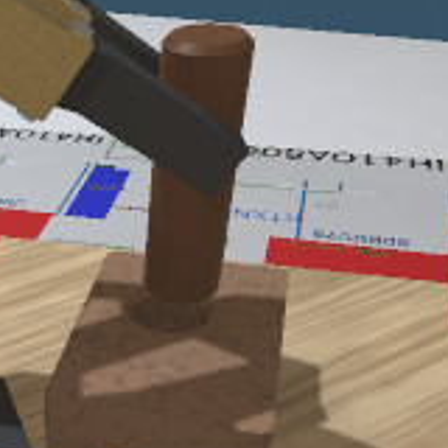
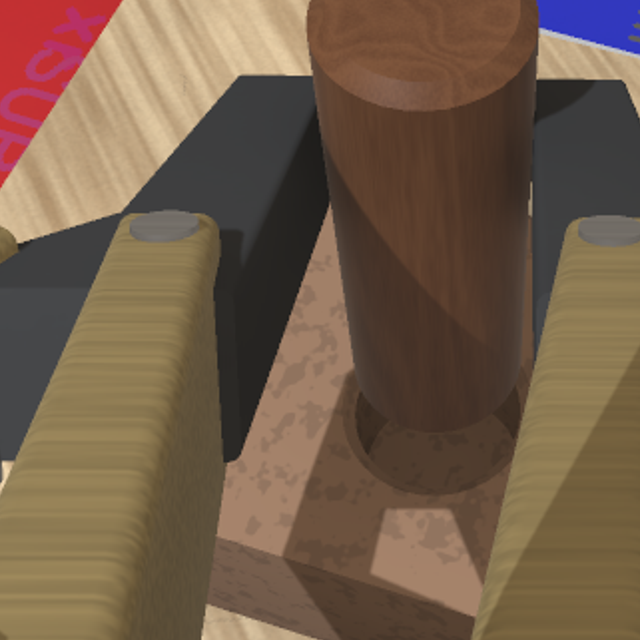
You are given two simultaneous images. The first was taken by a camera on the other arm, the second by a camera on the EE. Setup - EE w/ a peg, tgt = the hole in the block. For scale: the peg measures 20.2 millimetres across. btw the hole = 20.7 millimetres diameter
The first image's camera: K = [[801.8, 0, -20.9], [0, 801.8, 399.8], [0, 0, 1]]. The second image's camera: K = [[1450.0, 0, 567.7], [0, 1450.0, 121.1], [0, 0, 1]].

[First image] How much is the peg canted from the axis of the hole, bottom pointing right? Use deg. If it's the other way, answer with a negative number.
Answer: -0.2
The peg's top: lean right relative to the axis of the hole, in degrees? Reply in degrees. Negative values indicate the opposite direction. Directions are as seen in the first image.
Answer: 0.2
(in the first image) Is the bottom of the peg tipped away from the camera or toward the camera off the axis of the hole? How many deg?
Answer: 1.0° away
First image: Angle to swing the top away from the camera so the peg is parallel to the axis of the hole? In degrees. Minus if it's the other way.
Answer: 1.0
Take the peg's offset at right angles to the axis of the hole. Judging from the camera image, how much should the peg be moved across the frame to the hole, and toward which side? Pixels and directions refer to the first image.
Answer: 2.4 mm toward the left
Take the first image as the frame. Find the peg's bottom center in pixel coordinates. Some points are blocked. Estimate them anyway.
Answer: [180, 287]
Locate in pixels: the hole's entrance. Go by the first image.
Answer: [169, 309]
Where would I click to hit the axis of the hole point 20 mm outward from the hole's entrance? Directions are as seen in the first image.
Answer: [175, 244]
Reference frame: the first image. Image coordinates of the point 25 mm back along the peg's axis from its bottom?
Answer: [189, 203]
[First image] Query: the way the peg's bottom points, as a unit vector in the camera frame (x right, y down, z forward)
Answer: [0.06, 0.77, 0.64]
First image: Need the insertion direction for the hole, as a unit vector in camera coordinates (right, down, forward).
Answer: [0.06, 0.78, 0.62]
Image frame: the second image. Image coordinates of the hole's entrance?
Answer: [437, 405]
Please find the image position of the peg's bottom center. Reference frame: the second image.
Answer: [438, 361]
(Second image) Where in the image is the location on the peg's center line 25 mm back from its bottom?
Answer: [433, 253]
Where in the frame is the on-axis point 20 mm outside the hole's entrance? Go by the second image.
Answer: [431, 327]
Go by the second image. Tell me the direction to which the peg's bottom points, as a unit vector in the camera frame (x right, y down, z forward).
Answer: [-0.05, 0.60, 0.80]
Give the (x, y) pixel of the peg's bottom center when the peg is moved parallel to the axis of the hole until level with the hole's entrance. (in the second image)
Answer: [440, 387]
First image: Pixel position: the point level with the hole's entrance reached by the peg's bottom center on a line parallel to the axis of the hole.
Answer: [178, 309]
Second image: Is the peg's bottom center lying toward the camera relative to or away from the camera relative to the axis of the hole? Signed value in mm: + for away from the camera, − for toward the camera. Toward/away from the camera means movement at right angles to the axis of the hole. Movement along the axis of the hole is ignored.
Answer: 2.4
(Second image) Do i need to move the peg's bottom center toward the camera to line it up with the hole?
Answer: Yes
